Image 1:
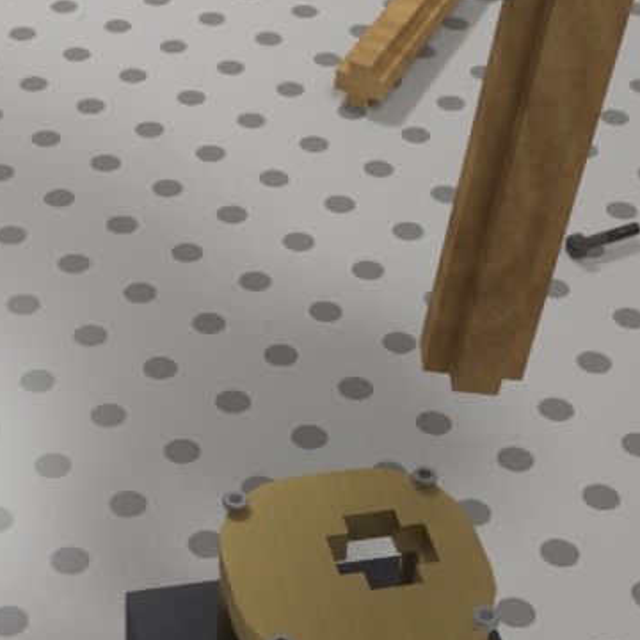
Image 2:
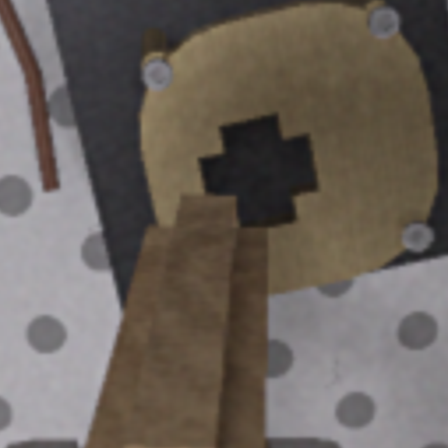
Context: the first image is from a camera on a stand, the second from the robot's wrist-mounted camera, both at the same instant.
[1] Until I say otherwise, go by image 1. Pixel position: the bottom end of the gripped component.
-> [469, 363]
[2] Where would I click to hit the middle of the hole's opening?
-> [382, 548]
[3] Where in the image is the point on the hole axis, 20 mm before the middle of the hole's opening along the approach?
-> [392, 471]
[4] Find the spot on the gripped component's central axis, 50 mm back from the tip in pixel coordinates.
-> [536, 115]
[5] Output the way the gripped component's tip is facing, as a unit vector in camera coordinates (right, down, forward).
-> [-0.10, 0.77, 0.63]
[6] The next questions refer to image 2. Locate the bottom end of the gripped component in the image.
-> [207, 251]
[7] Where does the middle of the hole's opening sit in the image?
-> [259, 174]
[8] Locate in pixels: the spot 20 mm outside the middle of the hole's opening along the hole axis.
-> [269, 202]
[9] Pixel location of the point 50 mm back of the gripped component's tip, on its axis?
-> [189, 377]
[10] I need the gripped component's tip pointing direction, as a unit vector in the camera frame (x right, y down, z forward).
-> [0.11, -0.40, 0.91]
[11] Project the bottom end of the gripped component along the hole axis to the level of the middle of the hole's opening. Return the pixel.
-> [194, 181]
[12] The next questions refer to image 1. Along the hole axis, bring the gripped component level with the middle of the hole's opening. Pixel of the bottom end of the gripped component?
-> [441, 546]
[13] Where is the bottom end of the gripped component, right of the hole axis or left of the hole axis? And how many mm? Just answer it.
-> right, 10.7 mm
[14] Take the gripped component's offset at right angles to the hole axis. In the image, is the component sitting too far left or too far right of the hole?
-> Right
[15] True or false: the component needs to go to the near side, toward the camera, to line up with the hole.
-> True
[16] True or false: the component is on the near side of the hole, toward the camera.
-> False
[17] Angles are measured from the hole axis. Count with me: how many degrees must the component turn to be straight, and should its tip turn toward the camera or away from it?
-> 2 degrees, away from the camera.
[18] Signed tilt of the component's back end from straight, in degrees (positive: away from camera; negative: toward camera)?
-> +2°
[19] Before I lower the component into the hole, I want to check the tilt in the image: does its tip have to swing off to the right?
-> Yes
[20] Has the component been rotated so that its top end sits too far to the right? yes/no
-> yes
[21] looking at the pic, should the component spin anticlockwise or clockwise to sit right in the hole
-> anticlockwise
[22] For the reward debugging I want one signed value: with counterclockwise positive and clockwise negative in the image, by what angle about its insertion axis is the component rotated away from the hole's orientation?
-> -13°
